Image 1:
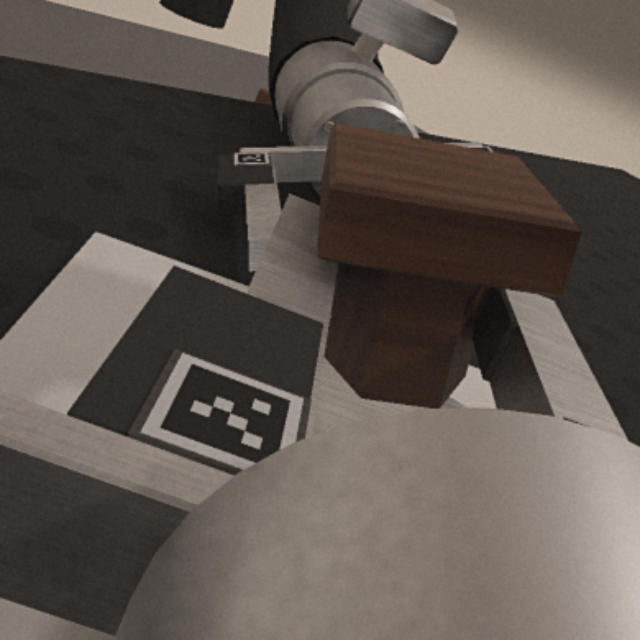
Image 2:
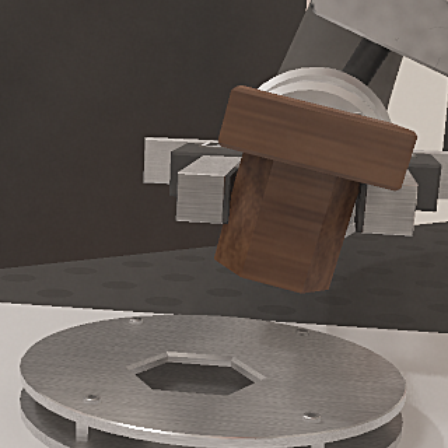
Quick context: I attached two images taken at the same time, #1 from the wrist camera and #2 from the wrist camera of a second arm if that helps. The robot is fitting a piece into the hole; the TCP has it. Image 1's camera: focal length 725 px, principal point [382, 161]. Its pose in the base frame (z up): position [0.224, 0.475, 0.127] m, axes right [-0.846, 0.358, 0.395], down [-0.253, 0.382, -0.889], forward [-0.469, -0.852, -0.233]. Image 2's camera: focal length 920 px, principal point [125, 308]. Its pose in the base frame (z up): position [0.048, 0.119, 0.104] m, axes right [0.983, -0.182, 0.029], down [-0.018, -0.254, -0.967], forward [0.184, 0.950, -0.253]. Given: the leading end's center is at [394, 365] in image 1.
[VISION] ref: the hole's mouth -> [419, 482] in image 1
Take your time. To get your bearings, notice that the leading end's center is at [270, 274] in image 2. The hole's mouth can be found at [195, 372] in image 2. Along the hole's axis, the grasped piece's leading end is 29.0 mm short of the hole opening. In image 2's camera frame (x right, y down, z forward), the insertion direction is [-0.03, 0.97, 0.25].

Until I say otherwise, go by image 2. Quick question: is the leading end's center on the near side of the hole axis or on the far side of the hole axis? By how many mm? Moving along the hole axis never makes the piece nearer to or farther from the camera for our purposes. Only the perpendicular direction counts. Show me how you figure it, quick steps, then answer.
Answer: Image 2: leading end at [270, 274], hole at [195, 372]
Image 1: leading end at [394, 365], hole at [419, 482]
Let g be the gap along the axis, d the offset away from image 2's camera, and s the offset to the right in image 2
s ≈ 19.4 mm
In image 2 it looks 28.2 mm out along the axis: 0.95 g + 0.32 d - 0.01 s = 28.2
In image 1 it looks 18.0 mm out along the axis: 0.83 g - 0.5 d - 0.24 s = 18.0
Solving: g = 29.0 mm, d = 2.8 mm
Answer: far side, 2.8 mm
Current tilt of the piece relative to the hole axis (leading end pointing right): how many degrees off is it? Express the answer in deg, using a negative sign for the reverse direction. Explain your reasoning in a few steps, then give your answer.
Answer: Leading end at [270, 274]
30 mm back along its center line: [301, 168]
If it were straight, that would be at [278, 165]
The difference has a component of 23.2 px right
At about 3.77 px/mm, that's 23.2 / 3.77 = 6.2 mm
Its upper end leans asin(6.2 / 30) = 12° that way, so its leading end points left
Answer: -12
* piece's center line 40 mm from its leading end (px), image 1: [434, 198]
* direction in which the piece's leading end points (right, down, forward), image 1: [-0.20, 0.94, 0.27]
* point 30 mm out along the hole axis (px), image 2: [200, 269]
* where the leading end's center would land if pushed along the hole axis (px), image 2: [263, 373]
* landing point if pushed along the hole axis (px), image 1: [345, 468]
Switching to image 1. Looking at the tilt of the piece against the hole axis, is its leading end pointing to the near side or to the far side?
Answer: far side
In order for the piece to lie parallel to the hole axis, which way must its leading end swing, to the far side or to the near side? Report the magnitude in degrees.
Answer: near side, 5 degrees
